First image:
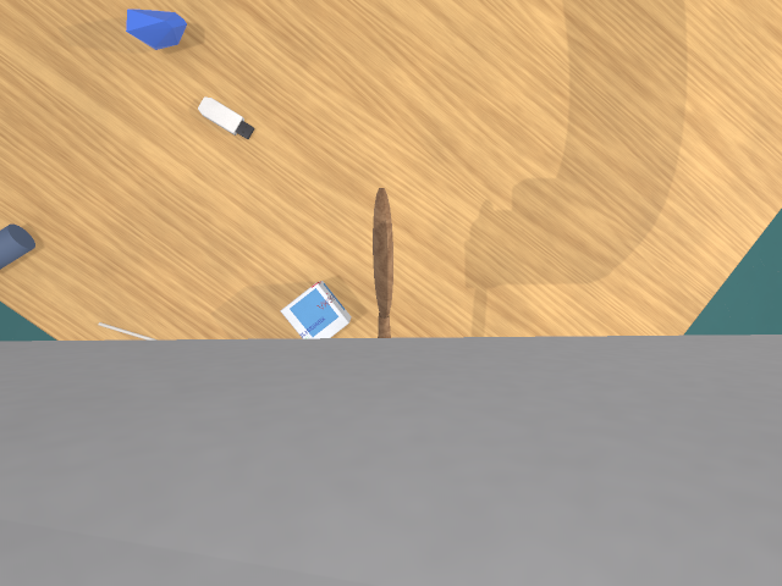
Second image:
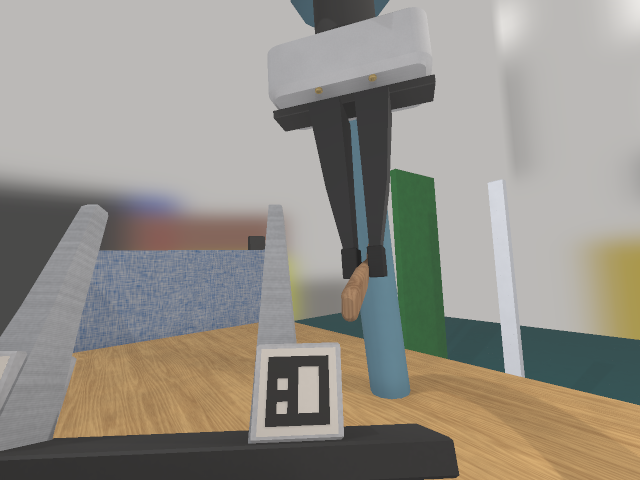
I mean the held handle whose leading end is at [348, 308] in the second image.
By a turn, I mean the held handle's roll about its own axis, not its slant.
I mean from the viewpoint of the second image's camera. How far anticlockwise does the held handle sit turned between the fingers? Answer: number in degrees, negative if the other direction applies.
-6
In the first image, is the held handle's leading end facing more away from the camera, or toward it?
away
